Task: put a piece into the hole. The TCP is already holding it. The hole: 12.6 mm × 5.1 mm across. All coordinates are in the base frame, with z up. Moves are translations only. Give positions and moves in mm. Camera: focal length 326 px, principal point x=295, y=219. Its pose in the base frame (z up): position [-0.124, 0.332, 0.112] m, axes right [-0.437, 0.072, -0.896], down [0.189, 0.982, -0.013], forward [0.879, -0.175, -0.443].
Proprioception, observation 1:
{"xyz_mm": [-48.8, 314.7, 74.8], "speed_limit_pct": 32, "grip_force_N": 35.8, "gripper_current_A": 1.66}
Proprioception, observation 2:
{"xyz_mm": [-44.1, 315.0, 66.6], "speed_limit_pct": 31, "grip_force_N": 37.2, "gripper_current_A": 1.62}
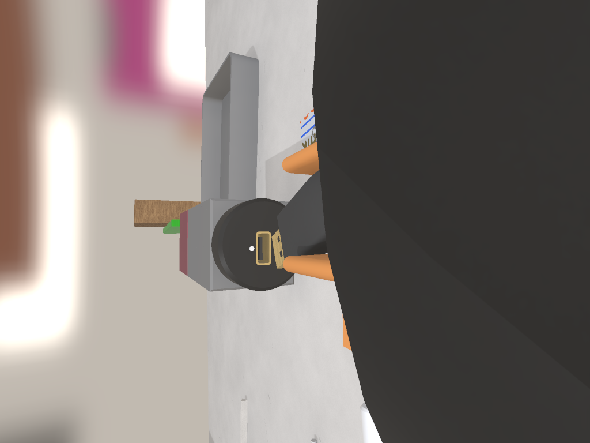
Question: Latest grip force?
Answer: 37.2 N
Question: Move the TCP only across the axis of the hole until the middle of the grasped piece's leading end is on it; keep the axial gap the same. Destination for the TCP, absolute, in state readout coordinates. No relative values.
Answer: [-44.2, 314.4, 63.5]
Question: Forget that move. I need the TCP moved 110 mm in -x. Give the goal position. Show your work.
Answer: Now at [-44.1, 315.0, 66.6]
Move by [-110.0, 0.0, 0.0]
x: -44.1 - 110.0 = -154.1
y: 315.0 + 0.0 = 315.0
z: 66.6 + 0.0 = 66.6
Final answer: [-154.1, 315.0, 66.6]
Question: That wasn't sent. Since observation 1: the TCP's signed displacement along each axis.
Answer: [4.7, 0.3, -8.2]
